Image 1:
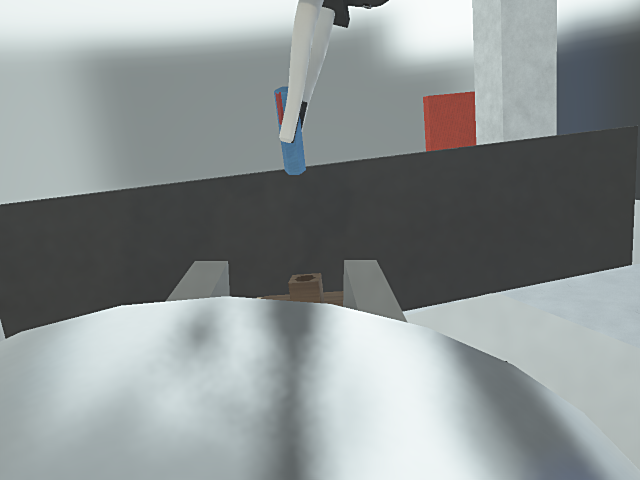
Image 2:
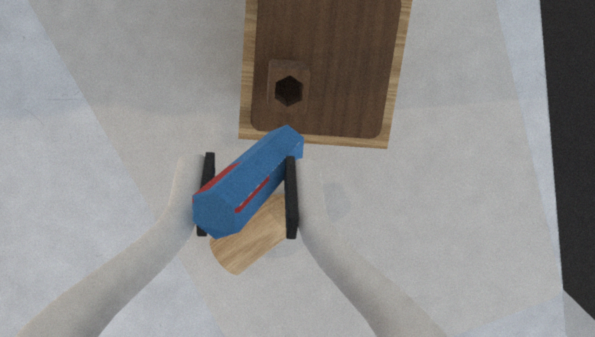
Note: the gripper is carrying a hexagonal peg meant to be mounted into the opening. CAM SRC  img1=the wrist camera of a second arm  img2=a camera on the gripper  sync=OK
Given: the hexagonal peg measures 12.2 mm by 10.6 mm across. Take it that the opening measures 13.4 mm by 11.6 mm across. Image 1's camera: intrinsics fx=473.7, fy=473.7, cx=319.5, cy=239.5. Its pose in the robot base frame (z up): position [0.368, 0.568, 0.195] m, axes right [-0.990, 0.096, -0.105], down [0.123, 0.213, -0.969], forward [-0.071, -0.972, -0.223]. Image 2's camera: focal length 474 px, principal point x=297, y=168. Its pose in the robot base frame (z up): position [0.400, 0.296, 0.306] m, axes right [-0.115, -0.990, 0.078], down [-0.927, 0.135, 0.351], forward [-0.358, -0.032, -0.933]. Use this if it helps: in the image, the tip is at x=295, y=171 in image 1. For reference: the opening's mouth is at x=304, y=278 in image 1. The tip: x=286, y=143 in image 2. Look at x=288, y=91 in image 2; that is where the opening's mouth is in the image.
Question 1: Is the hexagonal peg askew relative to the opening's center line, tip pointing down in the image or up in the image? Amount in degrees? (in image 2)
Up, 1°
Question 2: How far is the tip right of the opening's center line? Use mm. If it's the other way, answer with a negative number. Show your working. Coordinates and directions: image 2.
Tip at x=286, y=143, opening at x=288, y=91
Gap along the axis ≈ 65.8 mm
Pushed straight in, it lands at x=277, y=96
Its miss has a component of 10.9 px left
Scale that way ≈ 2.37 px/mm
Offset = 10.9 / 2.37 = 4.6 mm
Answer: -4.6
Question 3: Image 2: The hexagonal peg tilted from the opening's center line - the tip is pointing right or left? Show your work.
Tip at x=286, y=143
30 mm back along its center line: x=246, y=183
If it were straight, that would be at x=294, y=182
The difference has a component of 47.1 px left
At about 4.28 px/mm, that's 47.1 / 4.28 = 11.0 mm
Its tail end leans asin(11.0 / 30) = 22° that way, so its tip points right
Answer: Right
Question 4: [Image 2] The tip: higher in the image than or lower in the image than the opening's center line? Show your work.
Tip at x=286, y=143, opening at x=288, y=91
Gap along the axis ≈ 65.8 mm
Pushed straight in, it lands at x=277, y=96
Its miss has a component of 5.1 px down in the image
Scale that way ≈ 2.36 px/mm
Offset = 5.1 / 2.36 = 2.2 mm
Answer: Lower
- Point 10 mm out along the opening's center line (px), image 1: x=303, y=262
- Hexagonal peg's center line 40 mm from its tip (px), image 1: x=286, y=102
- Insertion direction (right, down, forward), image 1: [0.10, 0.97, 0.22]
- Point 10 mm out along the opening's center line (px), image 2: x=290, y=96
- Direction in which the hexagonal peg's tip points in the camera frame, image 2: [0.29, -0.36, 0.89]
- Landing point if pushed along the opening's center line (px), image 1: x=308, y=280
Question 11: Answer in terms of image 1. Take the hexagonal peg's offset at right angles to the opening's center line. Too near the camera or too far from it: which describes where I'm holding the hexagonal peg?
Too near the camera.
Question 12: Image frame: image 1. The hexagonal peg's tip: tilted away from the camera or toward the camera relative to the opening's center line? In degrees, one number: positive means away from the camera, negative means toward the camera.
22
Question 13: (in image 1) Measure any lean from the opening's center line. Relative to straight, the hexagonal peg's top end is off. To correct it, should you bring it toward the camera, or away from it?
away
